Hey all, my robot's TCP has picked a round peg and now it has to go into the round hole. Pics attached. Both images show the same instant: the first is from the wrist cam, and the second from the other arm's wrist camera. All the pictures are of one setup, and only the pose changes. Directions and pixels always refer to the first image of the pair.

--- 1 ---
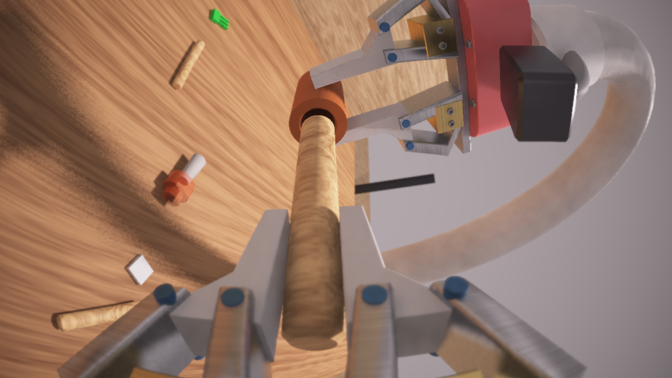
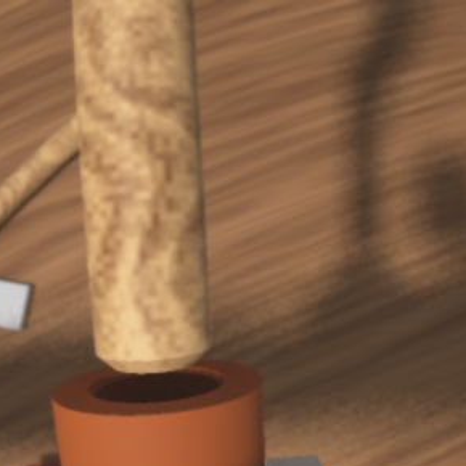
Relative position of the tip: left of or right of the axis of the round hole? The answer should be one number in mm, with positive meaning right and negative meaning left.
0.0
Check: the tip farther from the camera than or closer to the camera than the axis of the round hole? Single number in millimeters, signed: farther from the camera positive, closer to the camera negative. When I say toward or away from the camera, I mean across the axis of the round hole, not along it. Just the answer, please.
0.0
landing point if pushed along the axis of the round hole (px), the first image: [318, 124]
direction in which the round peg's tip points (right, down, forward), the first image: [-0.05, -0.66, 0.75]
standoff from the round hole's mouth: 2.7 mm

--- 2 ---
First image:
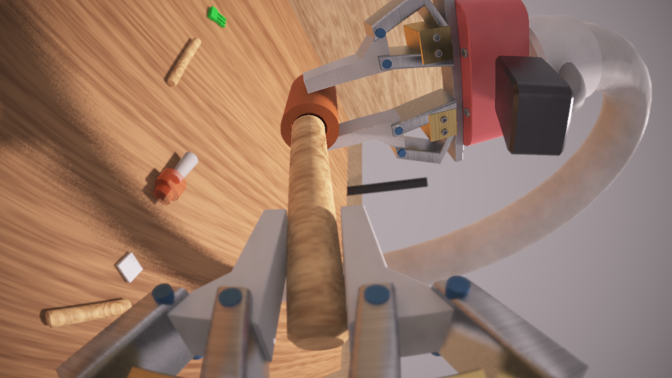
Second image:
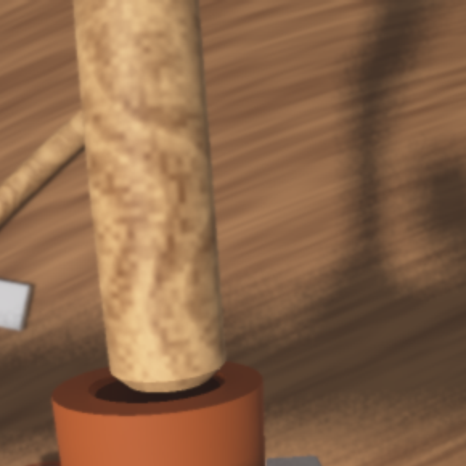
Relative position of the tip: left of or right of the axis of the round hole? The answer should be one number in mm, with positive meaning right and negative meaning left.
-0.8
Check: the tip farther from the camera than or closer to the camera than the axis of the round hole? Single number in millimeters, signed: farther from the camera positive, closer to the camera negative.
-1.5
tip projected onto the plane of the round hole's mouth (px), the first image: [308, 127]
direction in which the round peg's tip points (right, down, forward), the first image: [-0.11, -0.66, 0.74]
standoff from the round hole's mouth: 0.5 mm

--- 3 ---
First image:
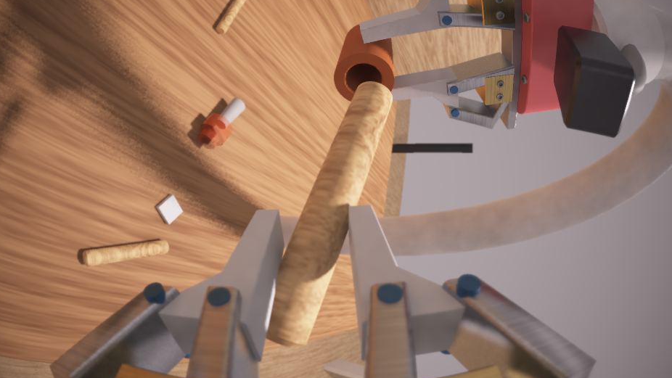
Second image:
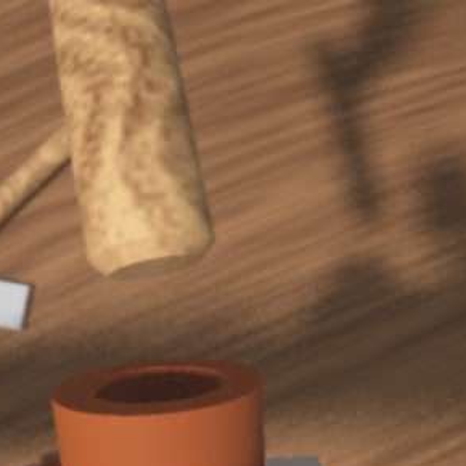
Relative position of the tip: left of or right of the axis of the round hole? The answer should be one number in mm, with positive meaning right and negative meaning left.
5.5
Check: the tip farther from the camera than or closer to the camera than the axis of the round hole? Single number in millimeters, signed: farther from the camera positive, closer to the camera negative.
-3.2
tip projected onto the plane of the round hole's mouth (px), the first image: [376, 75]
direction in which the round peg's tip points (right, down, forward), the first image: [0.33, -0.84, 0.43]
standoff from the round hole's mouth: 15.4 mm

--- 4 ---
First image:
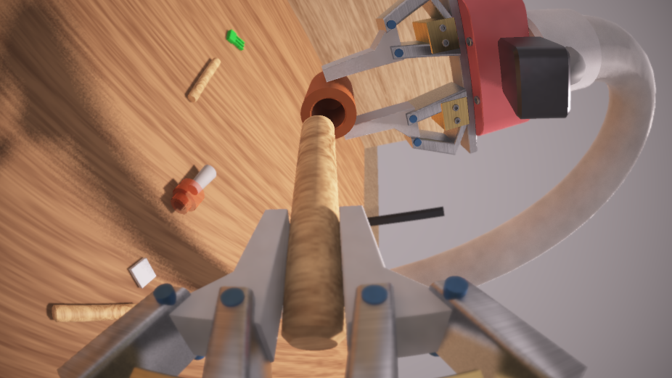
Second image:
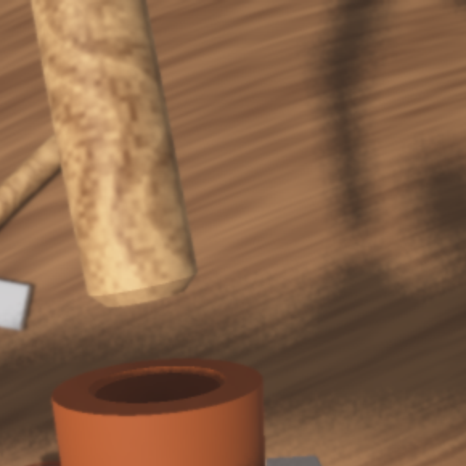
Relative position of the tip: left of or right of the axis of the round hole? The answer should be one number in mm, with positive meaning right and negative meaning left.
-4.1
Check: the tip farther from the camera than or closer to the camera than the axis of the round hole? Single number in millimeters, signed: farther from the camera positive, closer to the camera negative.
3.1
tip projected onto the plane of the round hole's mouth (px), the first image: [319, 119]
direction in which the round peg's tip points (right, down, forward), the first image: [-0.05, -0.66, 0.75]
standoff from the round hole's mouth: 10.7 mm

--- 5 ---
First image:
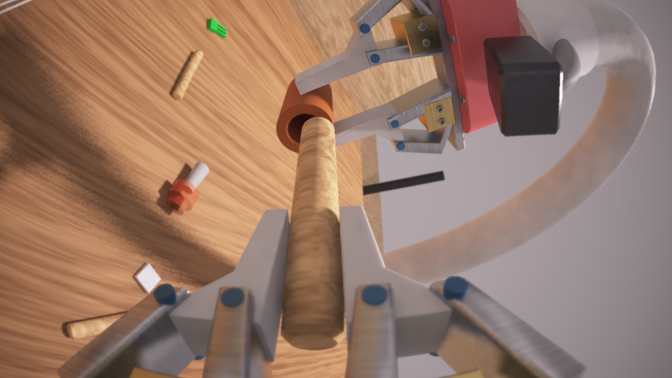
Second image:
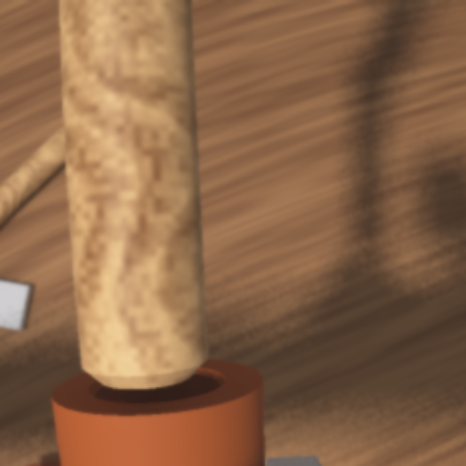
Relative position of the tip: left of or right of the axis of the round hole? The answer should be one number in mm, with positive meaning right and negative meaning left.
6.2
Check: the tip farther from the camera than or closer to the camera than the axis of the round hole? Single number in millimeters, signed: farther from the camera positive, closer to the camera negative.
-2.4
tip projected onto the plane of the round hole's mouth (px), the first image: [318, 126]
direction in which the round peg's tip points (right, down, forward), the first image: [-0.05, -0.65, 0.76]
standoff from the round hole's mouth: 2.6 mm
